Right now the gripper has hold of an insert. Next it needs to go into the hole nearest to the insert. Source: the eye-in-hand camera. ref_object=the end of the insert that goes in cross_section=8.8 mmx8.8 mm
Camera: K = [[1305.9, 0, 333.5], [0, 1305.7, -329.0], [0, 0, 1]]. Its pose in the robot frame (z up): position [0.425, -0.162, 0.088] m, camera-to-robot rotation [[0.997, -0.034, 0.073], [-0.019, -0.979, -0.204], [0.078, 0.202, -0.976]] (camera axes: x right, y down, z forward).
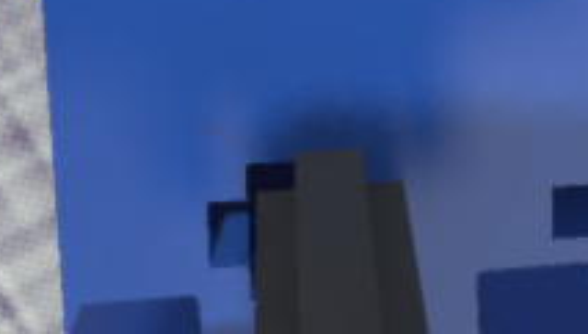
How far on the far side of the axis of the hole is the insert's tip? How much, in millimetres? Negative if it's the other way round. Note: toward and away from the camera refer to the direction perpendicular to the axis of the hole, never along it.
-1
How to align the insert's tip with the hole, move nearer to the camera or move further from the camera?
further
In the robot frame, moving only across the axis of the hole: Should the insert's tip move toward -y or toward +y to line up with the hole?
-y
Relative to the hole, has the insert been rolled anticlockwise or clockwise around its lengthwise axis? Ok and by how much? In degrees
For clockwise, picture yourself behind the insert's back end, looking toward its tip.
3° anticlockwise
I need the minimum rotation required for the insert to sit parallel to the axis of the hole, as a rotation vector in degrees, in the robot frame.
[1, 2, 0]
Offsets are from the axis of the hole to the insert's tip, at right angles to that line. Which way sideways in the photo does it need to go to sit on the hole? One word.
left
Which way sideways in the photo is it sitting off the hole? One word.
right
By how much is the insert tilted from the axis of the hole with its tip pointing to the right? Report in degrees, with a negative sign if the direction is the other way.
+2
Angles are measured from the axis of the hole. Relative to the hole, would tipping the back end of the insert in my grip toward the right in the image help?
Yes
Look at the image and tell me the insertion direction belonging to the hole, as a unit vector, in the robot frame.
[0.00, 0.00, -1.00]
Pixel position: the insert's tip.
(332, 212)
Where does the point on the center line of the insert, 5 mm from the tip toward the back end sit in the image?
(336, 264)
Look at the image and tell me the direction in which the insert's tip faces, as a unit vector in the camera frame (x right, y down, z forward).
[-0.04, -0.19, 0.98]
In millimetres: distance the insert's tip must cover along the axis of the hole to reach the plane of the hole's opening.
0 mm
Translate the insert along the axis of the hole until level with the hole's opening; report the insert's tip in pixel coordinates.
(332, 209)
